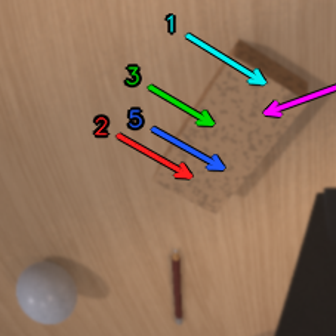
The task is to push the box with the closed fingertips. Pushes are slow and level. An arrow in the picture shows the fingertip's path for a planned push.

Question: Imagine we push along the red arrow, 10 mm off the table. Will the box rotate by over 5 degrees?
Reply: Yes
